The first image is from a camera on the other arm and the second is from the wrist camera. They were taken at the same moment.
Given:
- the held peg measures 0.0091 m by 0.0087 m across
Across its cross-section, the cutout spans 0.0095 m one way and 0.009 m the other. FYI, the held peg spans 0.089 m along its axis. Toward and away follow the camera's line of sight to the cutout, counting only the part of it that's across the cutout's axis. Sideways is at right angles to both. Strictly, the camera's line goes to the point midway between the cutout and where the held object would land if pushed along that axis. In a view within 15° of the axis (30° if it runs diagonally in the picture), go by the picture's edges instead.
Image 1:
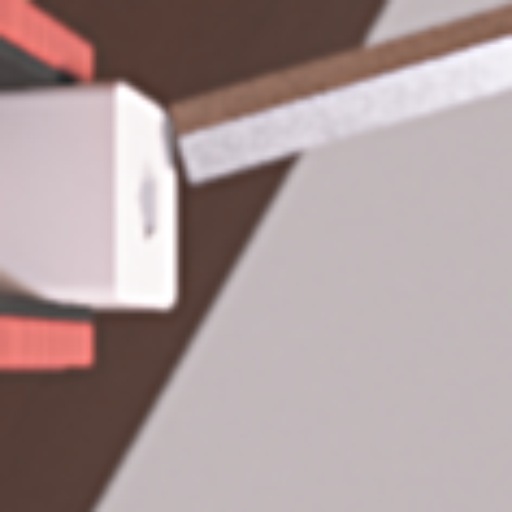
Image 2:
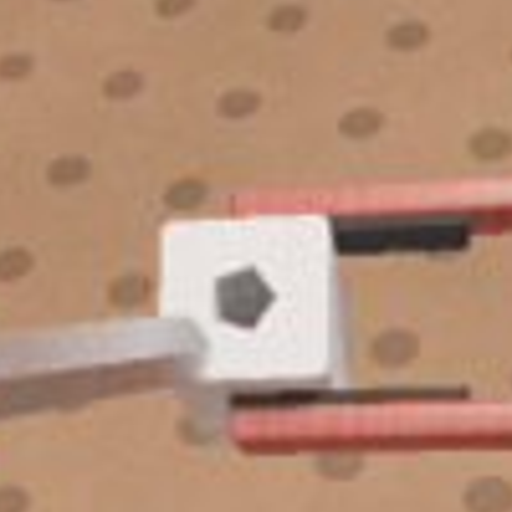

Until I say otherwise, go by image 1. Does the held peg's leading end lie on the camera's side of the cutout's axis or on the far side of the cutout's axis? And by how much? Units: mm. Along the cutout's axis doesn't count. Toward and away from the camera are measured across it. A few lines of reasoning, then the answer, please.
Image 1: tip at (180, 146), cutout at (148, 201)
Image 2: tip at (181, 348), cutout at (242, 298)
Let g be the gap along the axis, d the offset away from image 1's camera, and s the offset downward in image 1
s ≈ -6.0 mm
In image 1 it looks 3.8 mm out along the axis: 0.97 g + 0.26 d = 3.8
In image 2 it looks -10.2 mm across the axis (right is positive): -0.95 d + 0.31 s = -10.2
Solving: g = 1.6 mm, d = 8.8 mm
Answer: 8.8 mm to the far side
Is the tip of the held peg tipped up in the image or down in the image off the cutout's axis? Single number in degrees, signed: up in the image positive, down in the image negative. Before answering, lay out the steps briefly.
Tip at (180, 146)
30 mm back along its center line: (432, 70)
If it were straight, that would be at (446, 137)
The difference has a component of 70.2 px up in the image
At about 9.07 px/mm, that's 70.2 / 9.07 = 7.7 mm
Its tail end leans asin(7.7 / 30) = 15° that way, so its tip points down in the image
Answer: -15
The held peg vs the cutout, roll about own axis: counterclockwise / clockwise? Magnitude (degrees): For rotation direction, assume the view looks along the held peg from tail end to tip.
1° clockwise
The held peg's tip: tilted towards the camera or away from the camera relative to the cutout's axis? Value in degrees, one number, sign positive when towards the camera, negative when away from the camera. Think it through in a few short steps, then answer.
If it were straight, the held peg would be seen about 77° from end-on
It's seen about 90° from end-on
Its tail end leans 90 - 77 = 13° away from the camera, so its tip points towards the camera
Answer: 13
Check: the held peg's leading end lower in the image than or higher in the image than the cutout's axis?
Higher
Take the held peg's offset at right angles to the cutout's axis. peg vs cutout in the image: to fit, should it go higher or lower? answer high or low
low
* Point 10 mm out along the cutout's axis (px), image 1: (238, 199)
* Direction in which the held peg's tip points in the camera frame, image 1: [-0.96, 0.28, 0.03]
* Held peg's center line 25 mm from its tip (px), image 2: (109, 358)
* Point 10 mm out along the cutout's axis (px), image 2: (231, 276)
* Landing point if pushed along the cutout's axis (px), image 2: (183, 351)
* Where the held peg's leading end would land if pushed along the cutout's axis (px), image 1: (166, 147)
